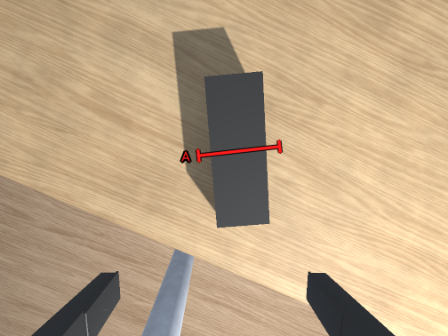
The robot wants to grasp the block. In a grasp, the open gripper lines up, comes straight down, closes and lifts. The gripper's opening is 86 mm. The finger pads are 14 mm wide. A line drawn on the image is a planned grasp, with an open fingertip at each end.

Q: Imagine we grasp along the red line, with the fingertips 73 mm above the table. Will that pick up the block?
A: No
